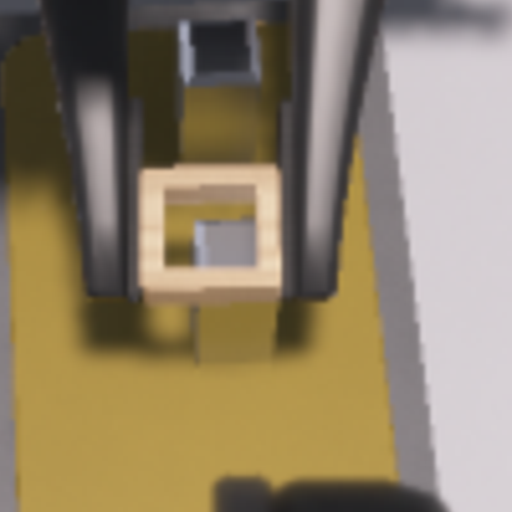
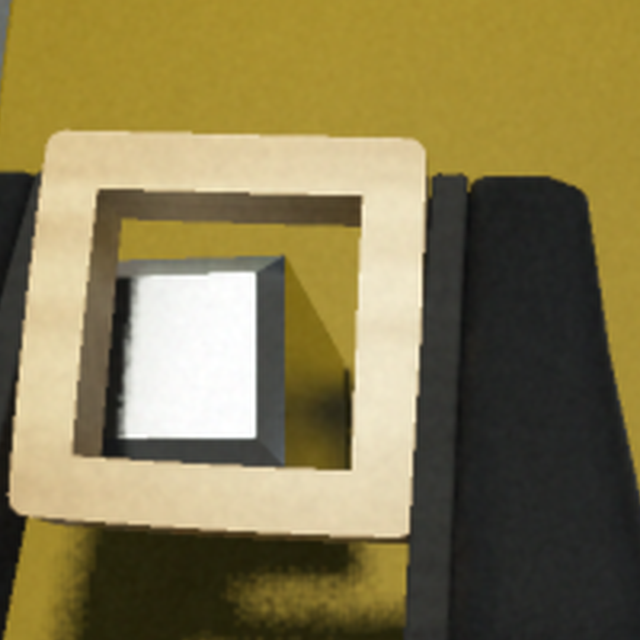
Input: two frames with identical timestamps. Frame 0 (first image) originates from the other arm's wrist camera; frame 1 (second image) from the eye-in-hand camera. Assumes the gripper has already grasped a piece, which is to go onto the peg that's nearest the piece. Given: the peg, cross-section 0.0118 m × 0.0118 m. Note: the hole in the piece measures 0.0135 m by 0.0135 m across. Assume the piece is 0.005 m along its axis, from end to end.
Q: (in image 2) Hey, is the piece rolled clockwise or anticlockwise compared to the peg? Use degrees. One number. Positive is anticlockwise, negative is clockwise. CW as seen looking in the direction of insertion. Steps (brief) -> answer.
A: Across its leading end, its midline runs from (55, 339) to (424, 354)
Matched to the peg, that would run from (54, 349) to (424, 343)
So it's rolled about 3° clockwise
Answer: -3
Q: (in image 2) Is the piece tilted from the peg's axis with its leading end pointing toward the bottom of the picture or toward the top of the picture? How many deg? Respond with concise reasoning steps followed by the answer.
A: Leading end at (235, 348)
10 mm back along its center line: (197, 300)
If it were straight, that would be at (190, 294)
The difference has a component of 5.6 px toward the bottom of the picture
At about 21.63 px/mm, that's 5.6 / 21.63 = 0.3 mm
Its rear end leans asin(0.3 / 10) = 2° that way, so its leading end points toward the top of the picture
Answer: up, 2°
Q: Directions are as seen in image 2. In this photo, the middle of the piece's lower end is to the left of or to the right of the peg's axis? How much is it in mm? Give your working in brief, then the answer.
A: Leading end at (235, 348), peg at (172, 355)
Gap along the axis ≈ 2.1 mm
Pushed straight on, it lands at (243, 357)
Its miss has a component of 70.8 px to the right
Scale that way ≈ 18.13 px/mm
Offset = 70.8 / 18.13 = 3.9 mm
Answer: right, 3.9 mm
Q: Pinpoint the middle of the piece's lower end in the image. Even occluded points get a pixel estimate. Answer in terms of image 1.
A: (210, 244)
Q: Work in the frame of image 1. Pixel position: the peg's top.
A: (237, 250)
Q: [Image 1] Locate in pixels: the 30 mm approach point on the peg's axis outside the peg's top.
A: (246, 146)
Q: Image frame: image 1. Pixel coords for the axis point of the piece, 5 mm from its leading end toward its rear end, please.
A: (210, 227)
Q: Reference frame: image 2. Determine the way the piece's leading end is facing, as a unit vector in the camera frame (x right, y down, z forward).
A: [-0.05, 0.39, 0.92]
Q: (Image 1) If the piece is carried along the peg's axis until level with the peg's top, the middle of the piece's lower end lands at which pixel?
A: (210, 250)
